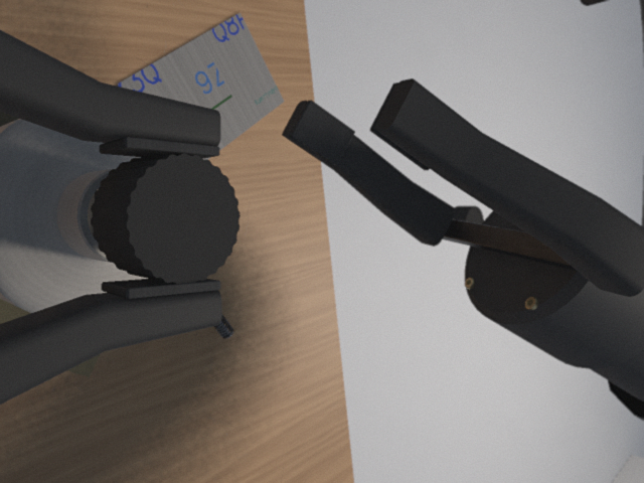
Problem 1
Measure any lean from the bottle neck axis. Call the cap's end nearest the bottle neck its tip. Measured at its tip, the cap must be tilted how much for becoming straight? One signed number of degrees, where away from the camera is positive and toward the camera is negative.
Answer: +4°
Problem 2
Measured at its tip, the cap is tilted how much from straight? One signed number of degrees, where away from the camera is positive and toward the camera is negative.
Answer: -4°
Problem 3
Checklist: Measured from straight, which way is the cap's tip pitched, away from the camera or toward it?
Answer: The tip is pitched 4° toward the camera.
